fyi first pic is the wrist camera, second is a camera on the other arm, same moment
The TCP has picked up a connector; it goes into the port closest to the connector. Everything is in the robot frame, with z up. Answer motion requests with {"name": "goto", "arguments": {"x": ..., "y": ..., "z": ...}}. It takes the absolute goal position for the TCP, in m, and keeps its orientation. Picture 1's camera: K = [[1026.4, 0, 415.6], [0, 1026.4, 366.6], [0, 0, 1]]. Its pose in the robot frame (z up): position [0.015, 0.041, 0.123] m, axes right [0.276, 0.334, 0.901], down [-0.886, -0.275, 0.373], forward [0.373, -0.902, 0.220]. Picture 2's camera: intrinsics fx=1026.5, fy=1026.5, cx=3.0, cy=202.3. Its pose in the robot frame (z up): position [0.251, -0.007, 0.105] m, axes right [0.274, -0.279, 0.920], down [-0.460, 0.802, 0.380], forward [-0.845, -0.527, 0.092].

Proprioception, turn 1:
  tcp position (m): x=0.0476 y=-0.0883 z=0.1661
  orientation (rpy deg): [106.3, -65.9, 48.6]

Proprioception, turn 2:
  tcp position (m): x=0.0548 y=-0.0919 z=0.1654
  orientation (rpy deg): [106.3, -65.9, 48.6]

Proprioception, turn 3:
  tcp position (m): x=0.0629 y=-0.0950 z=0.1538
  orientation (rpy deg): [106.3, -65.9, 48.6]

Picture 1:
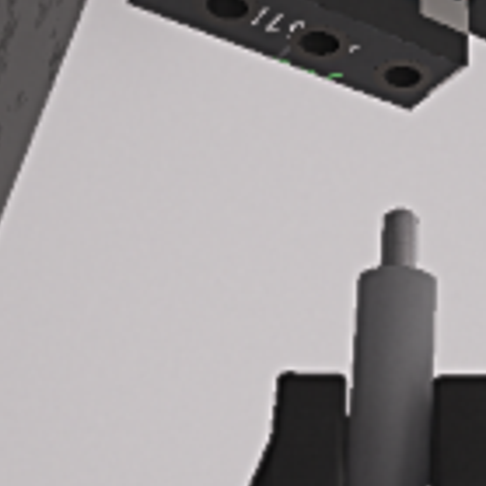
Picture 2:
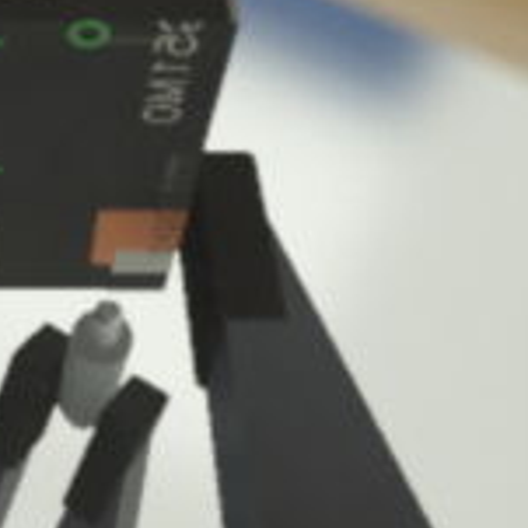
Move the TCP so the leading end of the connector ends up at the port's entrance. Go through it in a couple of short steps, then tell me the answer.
Now at x=0.0629 y=-0.0950 z=0.1538
Move by x=0.0220 y=0.0011 z=-0.0070
x: 0.0629 + 0.0220 = 0.0849
y: -0.0950 + 0.0011 = -0.0939
z: 0.1538 - 0.0070 = 0.1468
=> {"name": "goto", "arguments": {"x": 0.0849, "y": -0.0939, "z": 0.1468}}
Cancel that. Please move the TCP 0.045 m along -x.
{"name": "goto", "arguments": {"x": 0.0179, "y": -0.0950, "z": 0.1538}}
